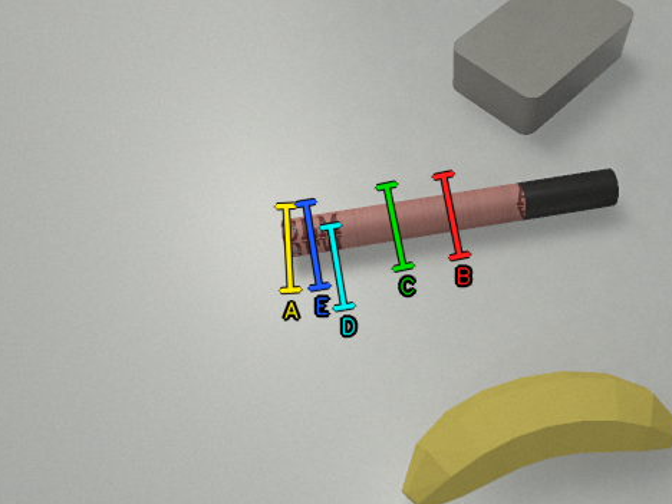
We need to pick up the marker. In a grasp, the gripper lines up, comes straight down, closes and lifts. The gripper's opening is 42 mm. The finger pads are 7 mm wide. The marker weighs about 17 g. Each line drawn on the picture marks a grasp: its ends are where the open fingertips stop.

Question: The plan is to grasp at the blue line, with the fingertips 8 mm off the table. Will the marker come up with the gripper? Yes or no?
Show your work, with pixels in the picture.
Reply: Open fingertips: (305, 203) and (319, 286)
Way in: clear.
The fingers overlap it by 8 mm from their tips.
Width at the pads: 15 mm
Once gripped, the pads press on it head-on.
Weight: about 17 g
Center of mass: (452, 212), 59 mm horizontally from the middle of where it's gripped
The pads can hold that.
Answer: Yes
